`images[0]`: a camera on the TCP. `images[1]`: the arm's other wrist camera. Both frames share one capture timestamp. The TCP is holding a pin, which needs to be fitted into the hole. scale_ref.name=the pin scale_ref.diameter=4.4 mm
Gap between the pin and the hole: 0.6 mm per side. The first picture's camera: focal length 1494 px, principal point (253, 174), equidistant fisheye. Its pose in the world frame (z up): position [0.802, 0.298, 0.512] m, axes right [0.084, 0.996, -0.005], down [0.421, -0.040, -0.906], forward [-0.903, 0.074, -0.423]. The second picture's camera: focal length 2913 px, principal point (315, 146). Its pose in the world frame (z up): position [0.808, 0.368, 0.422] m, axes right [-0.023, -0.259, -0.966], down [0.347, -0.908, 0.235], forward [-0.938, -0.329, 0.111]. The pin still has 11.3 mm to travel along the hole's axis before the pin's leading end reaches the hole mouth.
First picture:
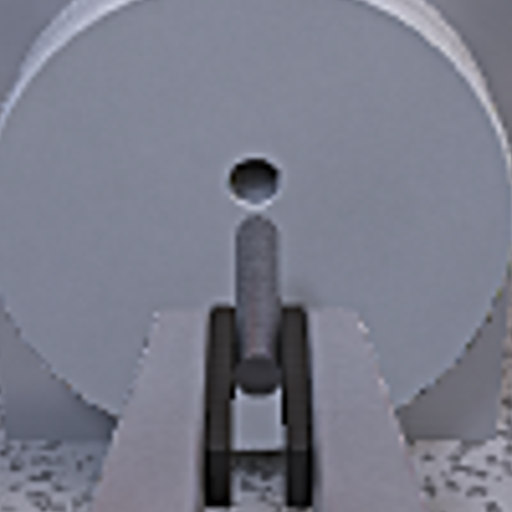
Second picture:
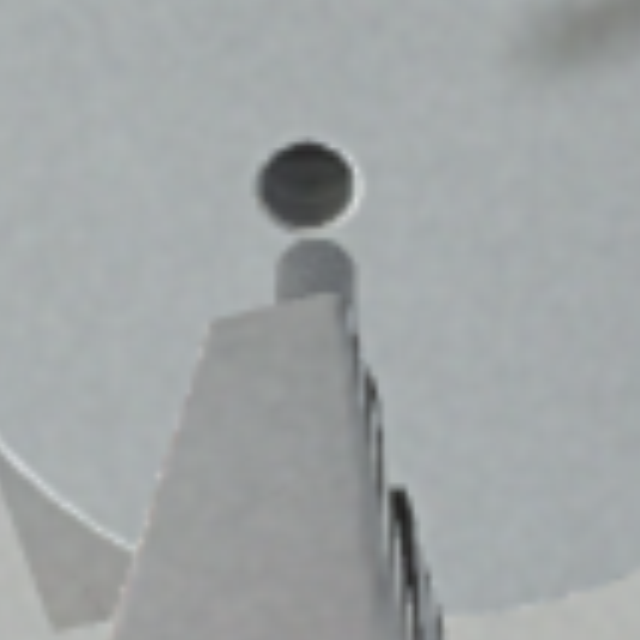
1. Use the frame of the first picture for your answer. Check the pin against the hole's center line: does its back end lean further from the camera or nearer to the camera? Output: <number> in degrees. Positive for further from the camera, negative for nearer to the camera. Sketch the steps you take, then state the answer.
If it were straight, the pin would be seen about 27° from end-on
It's seen about 27° from end-on
Its back end leans 27 - 27 = 0°
Final answer: 0
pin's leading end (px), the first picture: (257, 234)
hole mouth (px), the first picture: (255, 183)
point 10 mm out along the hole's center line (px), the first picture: (255, 224)
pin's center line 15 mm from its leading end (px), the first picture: (257, 305)
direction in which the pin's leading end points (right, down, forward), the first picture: [0.00, -0.42, 0.91]
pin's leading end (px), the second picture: (315, 274)
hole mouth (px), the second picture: (307, 187)
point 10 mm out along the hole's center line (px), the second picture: (307, 268)
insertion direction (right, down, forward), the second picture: [0.00, -0.42, 0.91]
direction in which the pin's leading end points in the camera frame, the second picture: [0.00, -0.42, 0.91]
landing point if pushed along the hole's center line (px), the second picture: (315, 182)
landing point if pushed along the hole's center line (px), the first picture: (257, 187)

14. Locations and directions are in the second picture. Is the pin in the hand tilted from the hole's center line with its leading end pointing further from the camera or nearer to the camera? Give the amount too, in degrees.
Can't tell exactly from this view: probably between 16° nearer and 22° further. A closer look or another angle would help.
